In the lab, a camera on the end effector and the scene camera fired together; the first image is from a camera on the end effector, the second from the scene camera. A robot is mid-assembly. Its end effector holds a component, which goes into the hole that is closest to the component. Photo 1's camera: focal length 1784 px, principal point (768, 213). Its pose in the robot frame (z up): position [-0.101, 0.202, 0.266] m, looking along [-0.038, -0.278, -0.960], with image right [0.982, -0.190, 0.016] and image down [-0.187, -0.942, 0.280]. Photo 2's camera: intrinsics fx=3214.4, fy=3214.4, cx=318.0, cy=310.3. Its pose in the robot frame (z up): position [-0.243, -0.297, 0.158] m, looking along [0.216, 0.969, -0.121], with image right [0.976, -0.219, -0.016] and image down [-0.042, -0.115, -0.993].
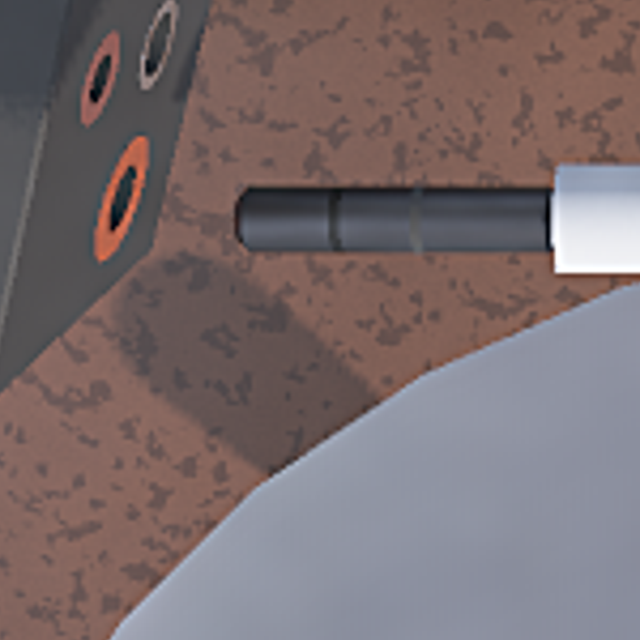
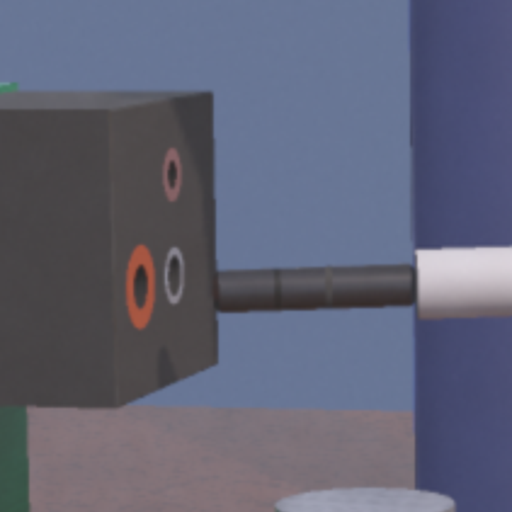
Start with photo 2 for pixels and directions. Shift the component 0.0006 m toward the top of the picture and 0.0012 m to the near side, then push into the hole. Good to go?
Not yet. Tilt the component's tail end 3.1 deg toward the bottom of the picture and 17.8 deg to the near side, pivoting on its tip. Then make that move, and guide it straight in.
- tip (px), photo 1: (240, 219)
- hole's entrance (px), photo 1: (121, 198)
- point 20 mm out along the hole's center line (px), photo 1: (331, 260)
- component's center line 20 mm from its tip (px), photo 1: (453, 219)
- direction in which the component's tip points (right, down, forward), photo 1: [-1.00, 0.00, 0.00]
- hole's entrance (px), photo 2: (140, 287)
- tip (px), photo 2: (212, 292)
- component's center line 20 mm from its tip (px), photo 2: (348, 287)
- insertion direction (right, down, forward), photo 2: [-0.96, -0.02, 0.28]
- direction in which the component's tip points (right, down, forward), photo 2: [-1.00, 0.04, -0.03]
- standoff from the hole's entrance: 0.0108 m
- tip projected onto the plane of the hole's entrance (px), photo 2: (143, 290)
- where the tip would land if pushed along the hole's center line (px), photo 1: (126, 185)
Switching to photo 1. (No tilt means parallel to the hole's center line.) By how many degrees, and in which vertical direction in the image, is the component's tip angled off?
16.5° down
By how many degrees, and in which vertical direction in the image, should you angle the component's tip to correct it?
16.5° up
